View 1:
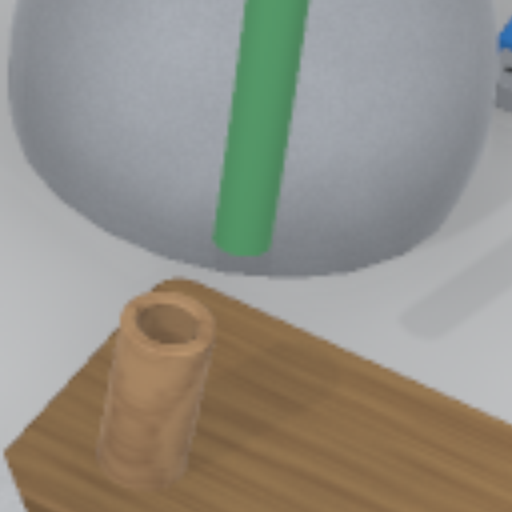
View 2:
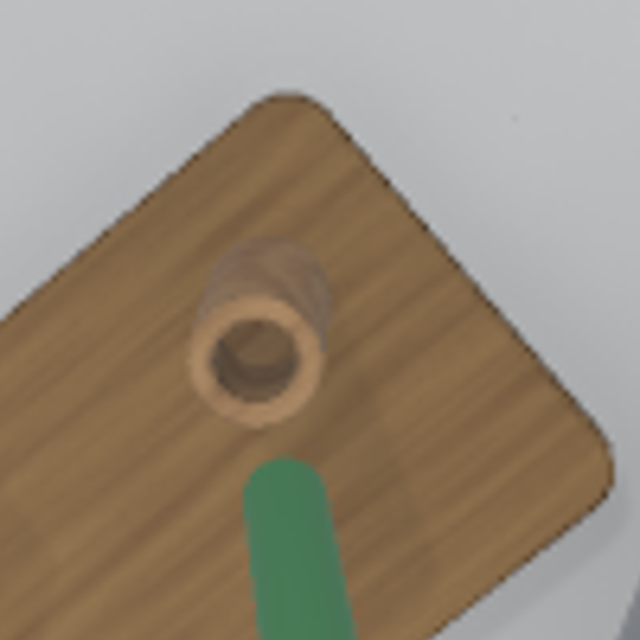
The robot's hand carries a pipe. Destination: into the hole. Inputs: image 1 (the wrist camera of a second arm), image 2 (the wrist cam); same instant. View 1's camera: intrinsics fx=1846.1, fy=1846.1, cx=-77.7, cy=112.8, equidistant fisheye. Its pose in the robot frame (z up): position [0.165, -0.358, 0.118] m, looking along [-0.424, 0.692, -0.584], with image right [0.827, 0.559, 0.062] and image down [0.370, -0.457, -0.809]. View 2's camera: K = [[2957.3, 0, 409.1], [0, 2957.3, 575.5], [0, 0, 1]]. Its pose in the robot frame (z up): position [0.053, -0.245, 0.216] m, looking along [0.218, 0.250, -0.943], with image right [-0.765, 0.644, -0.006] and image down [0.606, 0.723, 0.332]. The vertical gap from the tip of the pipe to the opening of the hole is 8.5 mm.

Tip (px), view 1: (242, 239)
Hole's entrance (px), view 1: (169, 320)
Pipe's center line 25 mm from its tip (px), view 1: (270, 52)
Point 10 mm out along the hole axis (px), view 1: (181, 256)
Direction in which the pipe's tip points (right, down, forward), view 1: [-0.04, 0.86, 0.51]
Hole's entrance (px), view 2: (254, 363)
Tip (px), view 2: (284, 498)
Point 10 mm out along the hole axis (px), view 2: (247, 396)
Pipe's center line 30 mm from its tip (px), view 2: (305, 623)
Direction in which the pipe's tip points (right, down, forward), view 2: [-0.09, -0.33, 0.94]
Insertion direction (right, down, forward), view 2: [0.01, -0.33, 0.94]
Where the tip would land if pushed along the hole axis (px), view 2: (289, 467)
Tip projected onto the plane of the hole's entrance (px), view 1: (230, 294)
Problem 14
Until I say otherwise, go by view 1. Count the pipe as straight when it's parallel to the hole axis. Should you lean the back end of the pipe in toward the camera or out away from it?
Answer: toward
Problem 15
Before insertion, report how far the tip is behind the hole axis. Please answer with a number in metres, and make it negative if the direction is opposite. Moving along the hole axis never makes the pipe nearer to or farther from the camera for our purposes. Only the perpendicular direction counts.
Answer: 0.007
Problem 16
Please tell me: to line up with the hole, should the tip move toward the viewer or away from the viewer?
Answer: Toward
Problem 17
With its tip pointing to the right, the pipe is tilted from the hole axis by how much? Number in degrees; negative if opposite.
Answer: 3
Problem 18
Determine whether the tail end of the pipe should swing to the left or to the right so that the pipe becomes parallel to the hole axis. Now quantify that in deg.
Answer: Right, 3°
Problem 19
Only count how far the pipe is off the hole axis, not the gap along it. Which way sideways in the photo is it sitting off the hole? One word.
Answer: right
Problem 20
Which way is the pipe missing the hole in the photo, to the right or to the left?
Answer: It's missing it to the right.
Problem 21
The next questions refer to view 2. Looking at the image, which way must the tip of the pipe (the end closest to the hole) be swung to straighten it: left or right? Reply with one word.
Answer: right
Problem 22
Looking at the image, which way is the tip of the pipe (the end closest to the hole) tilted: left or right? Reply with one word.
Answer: left
